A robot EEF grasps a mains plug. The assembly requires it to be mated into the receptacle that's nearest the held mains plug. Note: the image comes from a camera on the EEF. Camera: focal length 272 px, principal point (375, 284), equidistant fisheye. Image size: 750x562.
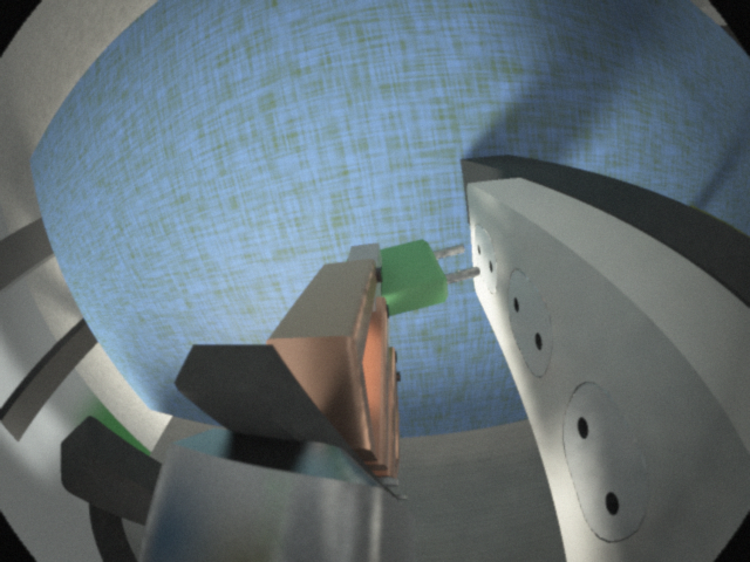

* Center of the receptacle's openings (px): (484, 257)
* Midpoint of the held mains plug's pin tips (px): (471, 258)
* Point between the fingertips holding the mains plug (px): (371, 275)
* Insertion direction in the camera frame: [0.97, -0.16, -0.16]
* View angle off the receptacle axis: 75.5 degrees
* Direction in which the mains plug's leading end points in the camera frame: [0.97, -0.24, -0.07]
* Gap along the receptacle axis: 6.6 mm
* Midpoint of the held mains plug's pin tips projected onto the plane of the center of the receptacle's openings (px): (484, 256)
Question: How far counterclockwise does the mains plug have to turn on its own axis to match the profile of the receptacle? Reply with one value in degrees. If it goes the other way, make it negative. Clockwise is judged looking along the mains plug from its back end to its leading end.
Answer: 10.5
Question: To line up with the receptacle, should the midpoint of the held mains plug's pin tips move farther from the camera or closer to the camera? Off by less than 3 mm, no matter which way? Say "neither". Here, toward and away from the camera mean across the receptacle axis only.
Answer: neither
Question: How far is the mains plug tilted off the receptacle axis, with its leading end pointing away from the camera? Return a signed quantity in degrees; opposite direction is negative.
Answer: 5.3
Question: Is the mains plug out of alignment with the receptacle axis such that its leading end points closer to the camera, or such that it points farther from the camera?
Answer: Farther
